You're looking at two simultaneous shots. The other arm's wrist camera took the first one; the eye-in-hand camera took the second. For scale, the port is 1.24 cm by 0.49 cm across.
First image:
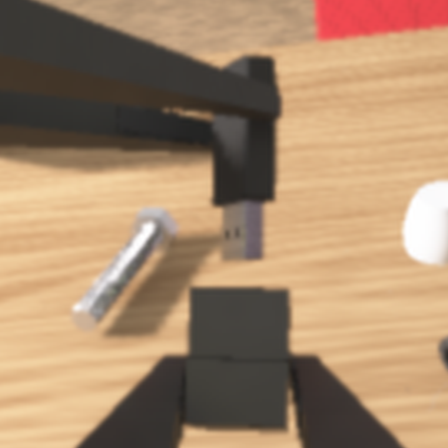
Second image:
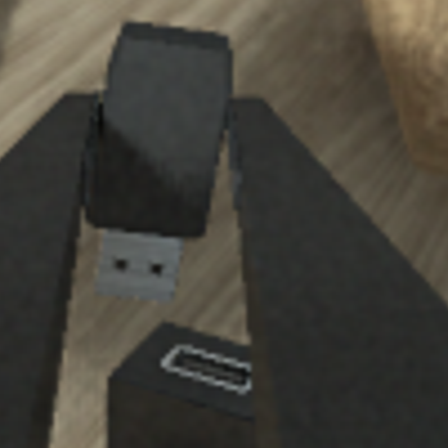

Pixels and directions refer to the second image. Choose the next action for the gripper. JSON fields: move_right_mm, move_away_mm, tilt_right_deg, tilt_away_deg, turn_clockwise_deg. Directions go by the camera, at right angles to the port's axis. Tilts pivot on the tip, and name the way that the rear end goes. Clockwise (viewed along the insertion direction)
{"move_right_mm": 12.0, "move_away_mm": -4.0, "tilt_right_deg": -7, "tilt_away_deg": 4, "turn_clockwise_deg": 28}
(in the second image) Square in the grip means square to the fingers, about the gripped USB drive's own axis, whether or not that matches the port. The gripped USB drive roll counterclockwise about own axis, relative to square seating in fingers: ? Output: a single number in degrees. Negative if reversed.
1.8
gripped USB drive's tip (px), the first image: (241, 261)
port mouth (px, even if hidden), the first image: (243, 298)
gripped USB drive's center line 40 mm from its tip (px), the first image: (245, 72)
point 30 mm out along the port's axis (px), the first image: (248, 150)
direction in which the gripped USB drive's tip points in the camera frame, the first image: [-0.02, 1.00, -0.06]
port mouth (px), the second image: (211, 368)
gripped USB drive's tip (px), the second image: (132, 291)
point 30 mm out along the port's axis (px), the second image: (218, 182)
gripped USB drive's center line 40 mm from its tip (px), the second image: (174, 47)
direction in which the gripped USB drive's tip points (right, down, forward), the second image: [-0.16, 0.93, 0.32]
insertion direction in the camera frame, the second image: [-0.03, 0.97, 0.26]
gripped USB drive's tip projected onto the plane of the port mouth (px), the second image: (131, 350)
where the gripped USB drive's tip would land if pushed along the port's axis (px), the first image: (239, 308)
